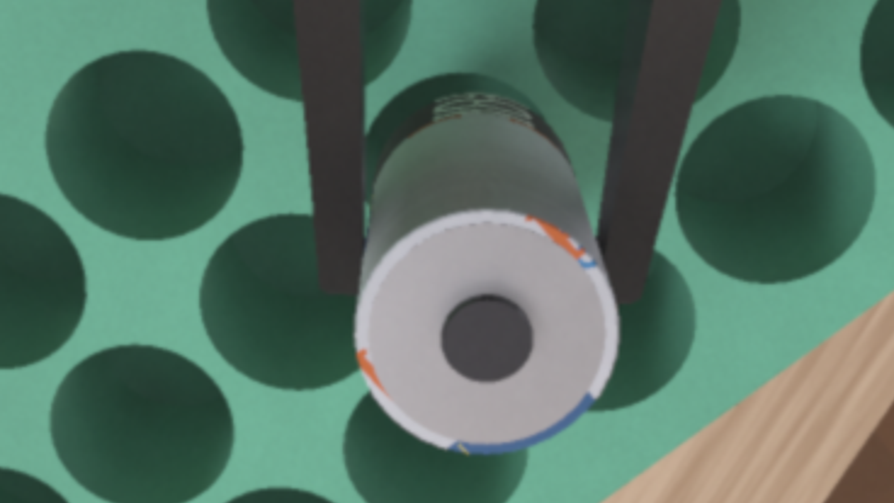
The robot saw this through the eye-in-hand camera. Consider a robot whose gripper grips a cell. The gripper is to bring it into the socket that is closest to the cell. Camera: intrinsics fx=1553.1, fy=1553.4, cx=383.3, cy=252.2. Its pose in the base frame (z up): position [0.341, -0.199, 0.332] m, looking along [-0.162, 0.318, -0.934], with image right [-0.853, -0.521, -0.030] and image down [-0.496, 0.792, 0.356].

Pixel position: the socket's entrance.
[459, 169]
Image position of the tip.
[473, 191]
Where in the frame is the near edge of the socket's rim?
[453, 72]
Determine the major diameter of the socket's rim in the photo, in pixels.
199 px
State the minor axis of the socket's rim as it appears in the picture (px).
189 px
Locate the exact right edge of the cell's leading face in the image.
[574, 184]
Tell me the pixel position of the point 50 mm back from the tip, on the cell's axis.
[486, 336]
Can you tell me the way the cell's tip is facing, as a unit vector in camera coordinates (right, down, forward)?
[0.03, -0.32, 0.95]
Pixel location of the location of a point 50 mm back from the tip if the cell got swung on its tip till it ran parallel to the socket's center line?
[485, 352]
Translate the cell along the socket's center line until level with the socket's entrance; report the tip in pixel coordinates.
[471, 170]
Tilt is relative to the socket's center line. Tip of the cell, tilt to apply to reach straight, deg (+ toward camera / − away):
2°
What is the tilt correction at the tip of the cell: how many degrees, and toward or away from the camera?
2° toward the camera
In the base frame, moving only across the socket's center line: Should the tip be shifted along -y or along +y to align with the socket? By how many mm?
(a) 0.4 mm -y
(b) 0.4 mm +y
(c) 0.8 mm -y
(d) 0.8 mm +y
d
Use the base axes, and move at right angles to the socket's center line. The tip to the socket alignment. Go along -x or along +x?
+x
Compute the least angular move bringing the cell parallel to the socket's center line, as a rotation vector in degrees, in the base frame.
[-2, -1, 0]
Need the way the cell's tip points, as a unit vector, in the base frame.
[-0.02, 0.03, -1.00]
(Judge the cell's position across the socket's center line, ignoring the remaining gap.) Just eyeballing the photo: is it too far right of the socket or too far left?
It's too far right.
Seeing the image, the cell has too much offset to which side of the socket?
The right
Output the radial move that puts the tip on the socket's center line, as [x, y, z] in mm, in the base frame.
[1.5, 0.8, 0.0]
